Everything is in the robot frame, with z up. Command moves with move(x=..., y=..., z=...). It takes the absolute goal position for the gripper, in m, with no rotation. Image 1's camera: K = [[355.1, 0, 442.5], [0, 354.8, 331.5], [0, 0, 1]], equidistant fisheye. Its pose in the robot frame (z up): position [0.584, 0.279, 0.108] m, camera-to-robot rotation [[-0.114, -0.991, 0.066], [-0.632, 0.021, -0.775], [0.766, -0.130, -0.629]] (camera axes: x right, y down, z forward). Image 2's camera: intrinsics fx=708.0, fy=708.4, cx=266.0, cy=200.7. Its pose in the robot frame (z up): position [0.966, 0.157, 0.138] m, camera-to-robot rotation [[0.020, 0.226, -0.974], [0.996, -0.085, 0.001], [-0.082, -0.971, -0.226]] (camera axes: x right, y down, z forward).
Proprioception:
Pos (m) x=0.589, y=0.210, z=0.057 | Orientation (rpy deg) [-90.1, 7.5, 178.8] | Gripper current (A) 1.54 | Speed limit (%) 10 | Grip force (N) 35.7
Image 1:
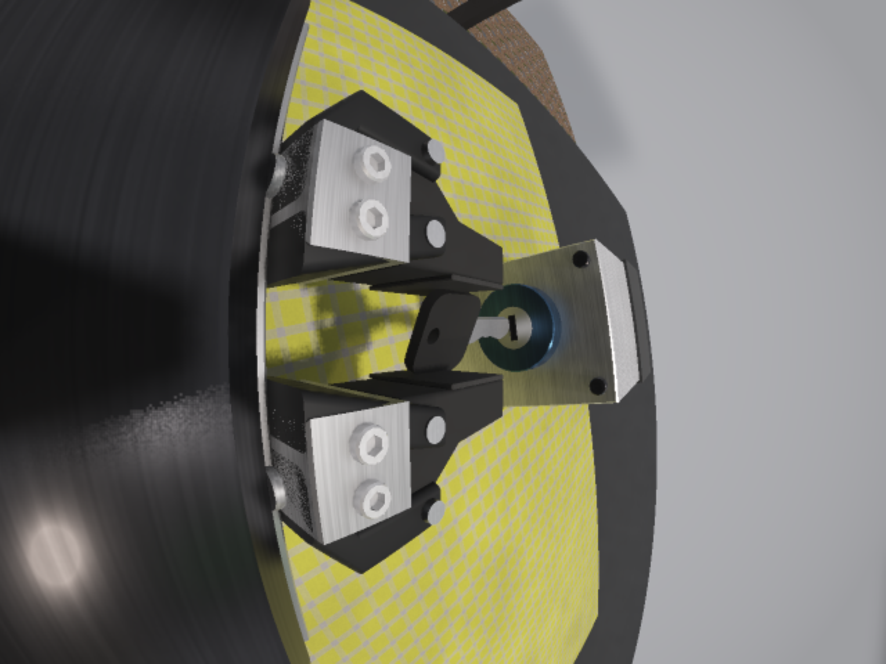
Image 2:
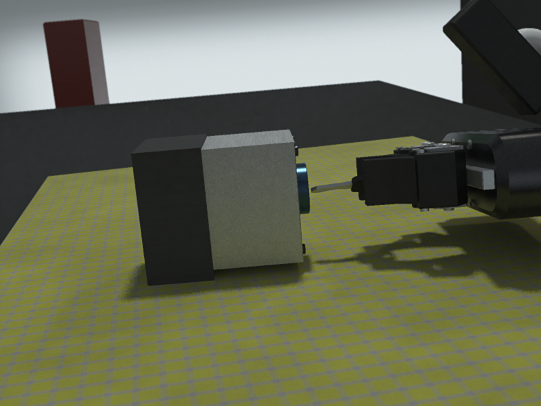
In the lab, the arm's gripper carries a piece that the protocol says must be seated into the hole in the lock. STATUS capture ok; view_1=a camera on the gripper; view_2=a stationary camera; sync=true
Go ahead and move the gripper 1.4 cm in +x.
move(x=0.603, y=0.210, z=0.057)
